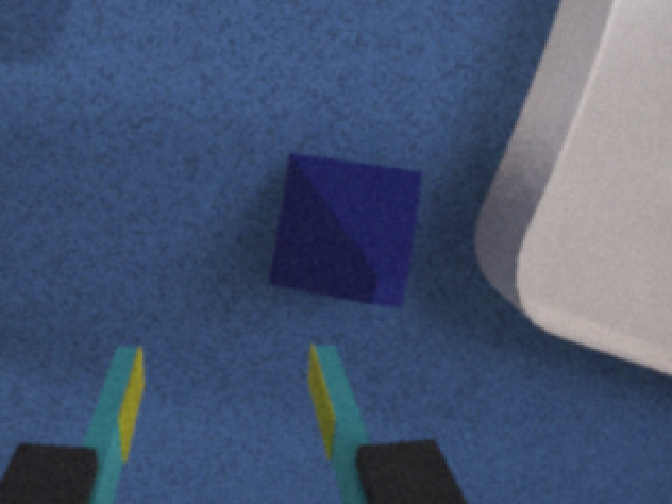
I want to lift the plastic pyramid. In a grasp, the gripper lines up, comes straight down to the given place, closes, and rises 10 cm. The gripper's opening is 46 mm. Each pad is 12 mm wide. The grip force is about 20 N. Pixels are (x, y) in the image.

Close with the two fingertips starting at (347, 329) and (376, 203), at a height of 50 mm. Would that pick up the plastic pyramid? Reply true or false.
true
